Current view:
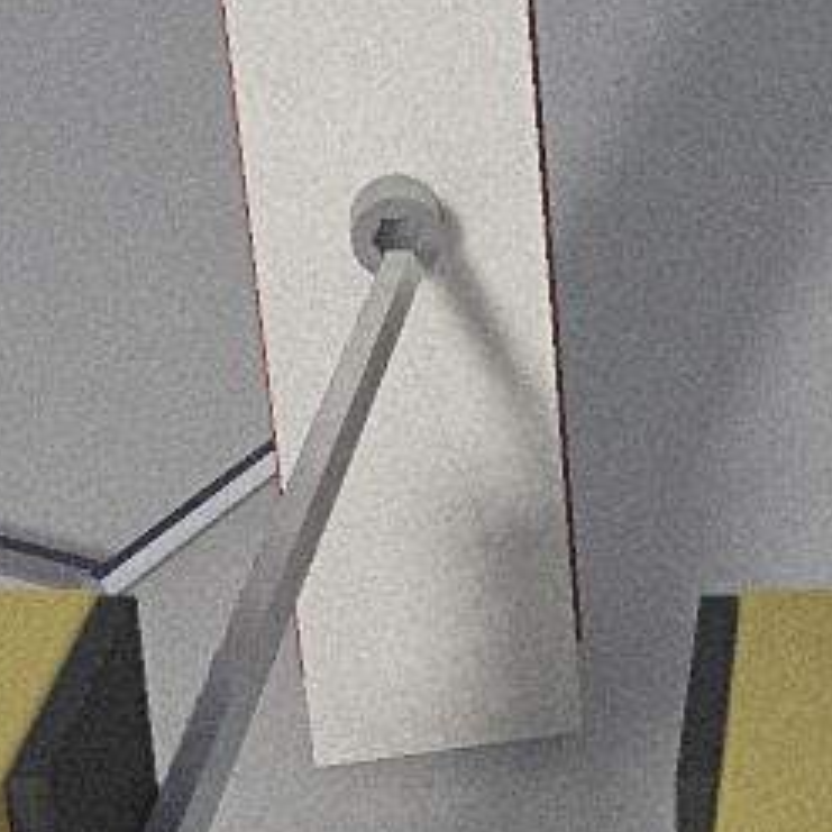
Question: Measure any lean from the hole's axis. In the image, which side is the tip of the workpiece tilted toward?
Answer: Right
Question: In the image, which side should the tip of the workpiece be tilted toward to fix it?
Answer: Left
